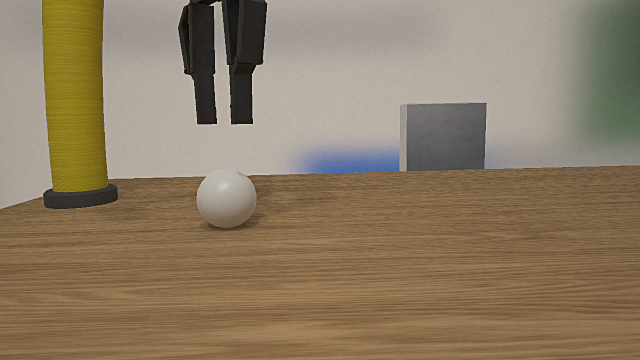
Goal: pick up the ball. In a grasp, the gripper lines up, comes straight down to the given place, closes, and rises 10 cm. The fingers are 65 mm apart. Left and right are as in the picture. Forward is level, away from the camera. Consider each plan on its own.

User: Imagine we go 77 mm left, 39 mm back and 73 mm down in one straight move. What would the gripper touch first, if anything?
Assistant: Nothing

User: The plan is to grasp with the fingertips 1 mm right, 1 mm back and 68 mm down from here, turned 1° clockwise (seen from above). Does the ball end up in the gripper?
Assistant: Yes

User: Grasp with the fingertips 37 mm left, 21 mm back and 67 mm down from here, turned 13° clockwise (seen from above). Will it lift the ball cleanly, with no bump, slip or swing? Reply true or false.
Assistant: false

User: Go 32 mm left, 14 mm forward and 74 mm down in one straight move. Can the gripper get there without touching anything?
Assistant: No

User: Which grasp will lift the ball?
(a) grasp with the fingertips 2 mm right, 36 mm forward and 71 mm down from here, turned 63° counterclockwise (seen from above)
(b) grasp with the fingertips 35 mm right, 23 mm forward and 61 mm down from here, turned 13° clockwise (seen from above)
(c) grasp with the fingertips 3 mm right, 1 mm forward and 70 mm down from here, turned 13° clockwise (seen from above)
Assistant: (c)

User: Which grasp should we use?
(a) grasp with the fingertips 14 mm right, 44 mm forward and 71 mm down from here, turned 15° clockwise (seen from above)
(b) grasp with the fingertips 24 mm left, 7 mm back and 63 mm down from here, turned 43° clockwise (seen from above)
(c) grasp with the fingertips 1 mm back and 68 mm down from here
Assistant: (c)
